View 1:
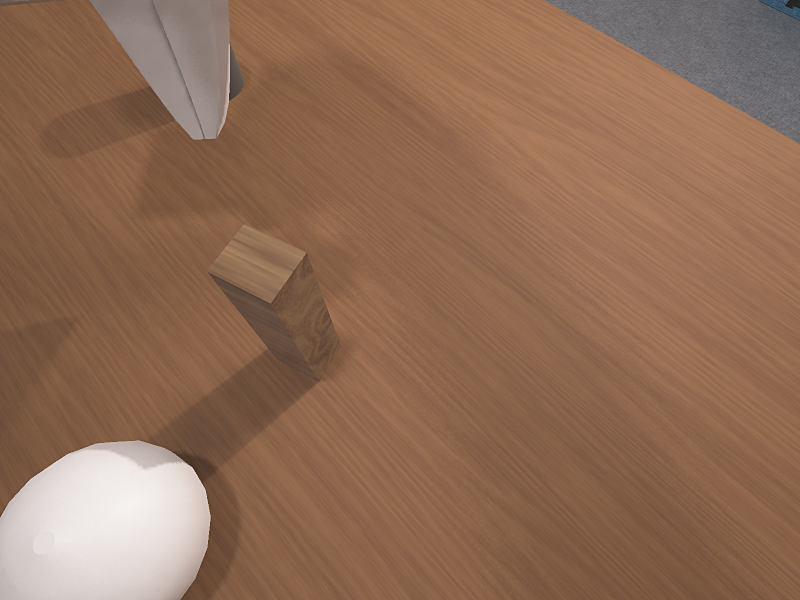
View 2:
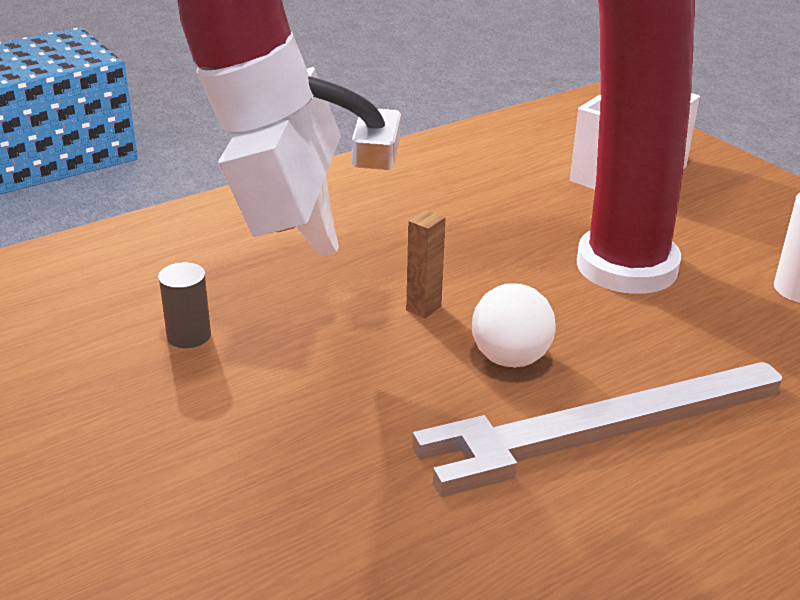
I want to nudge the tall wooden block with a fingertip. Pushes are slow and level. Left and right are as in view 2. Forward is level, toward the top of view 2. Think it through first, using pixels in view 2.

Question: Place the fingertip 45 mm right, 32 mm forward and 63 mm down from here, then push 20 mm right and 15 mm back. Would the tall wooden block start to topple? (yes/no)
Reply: Center of mass: (425, 264)
Path: (385, 297) to (409, 307)
The push is 4 mm up, and the edge of the base is 11 mm past the center of mass.
Tipping takes table friction over about 2.8, and most tables have less.
Answer: no
